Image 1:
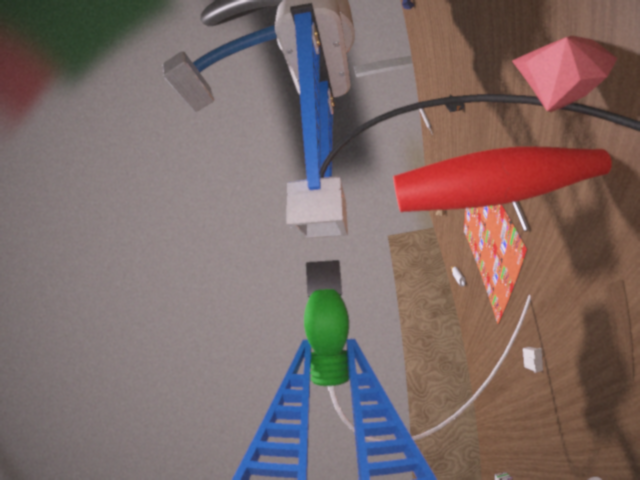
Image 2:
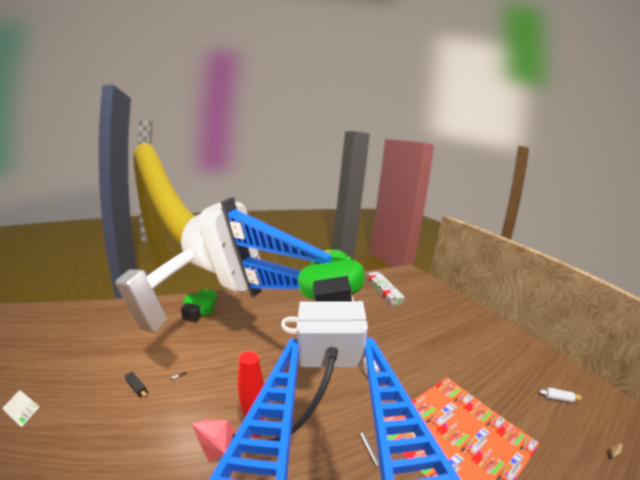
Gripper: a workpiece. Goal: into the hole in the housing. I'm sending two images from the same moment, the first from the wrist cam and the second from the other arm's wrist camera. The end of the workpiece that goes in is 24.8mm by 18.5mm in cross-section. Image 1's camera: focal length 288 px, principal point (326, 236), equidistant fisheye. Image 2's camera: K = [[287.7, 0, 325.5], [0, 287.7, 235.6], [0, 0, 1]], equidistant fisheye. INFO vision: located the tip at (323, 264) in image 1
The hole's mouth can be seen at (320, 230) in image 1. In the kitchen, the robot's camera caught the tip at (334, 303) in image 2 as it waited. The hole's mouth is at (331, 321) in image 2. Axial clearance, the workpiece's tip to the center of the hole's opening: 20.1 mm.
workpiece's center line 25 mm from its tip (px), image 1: (325, 308)
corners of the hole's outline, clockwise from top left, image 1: (295, 225), (335, 222), (341, 234), (307, 237)
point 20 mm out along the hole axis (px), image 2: (330, 302)
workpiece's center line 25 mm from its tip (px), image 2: (332, 284)
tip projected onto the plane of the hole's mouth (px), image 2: (334, 322)
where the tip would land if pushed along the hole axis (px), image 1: (321, 231)
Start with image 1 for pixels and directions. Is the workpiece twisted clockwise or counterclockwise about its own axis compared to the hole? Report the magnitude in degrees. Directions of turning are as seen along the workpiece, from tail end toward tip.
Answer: 8.7° clockwise
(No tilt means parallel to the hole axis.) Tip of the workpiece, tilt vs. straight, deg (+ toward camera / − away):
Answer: -2.5°
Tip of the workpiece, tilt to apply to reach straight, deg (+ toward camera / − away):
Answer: 2.5°
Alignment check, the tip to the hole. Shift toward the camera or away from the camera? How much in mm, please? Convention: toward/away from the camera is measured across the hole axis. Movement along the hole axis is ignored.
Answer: 2.1 mm toward
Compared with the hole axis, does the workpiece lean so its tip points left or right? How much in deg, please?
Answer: 1.8° left
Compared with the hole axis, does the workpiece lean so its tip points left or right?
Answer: left
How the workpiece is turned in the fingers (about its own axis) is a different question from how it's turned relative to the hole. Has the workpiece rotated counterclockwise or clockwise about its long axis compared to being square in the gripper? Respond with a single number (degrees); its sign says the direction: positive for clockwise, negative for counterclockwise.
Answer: -0.9
